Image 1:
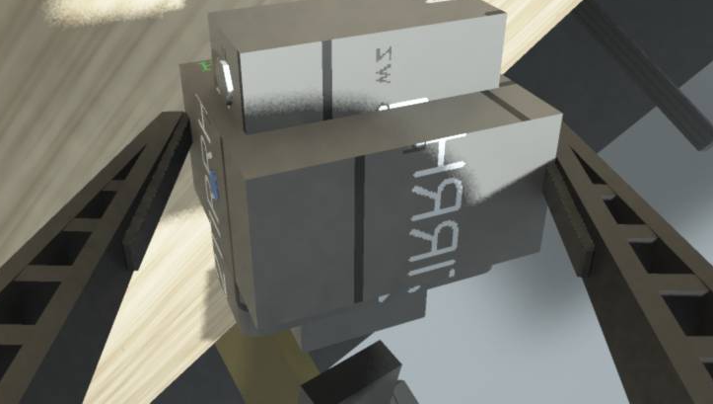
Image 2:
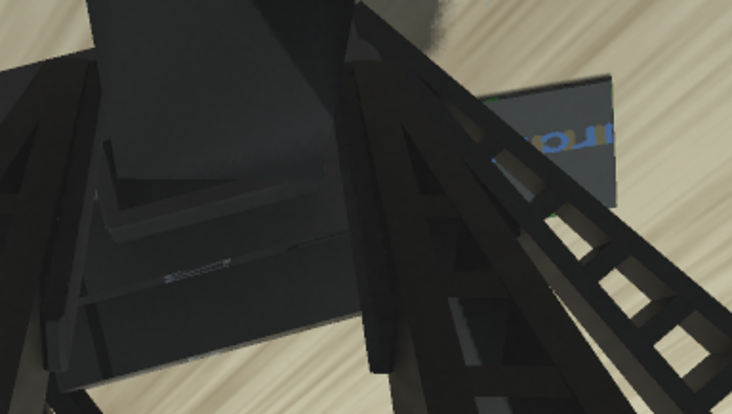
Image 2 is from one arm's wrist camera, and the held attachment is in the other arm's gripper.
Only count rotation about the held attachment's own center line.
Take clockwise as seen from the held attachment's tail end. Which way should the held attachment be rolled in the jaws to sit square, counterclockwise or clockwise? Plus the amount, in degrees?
Clockwise, 24 deg
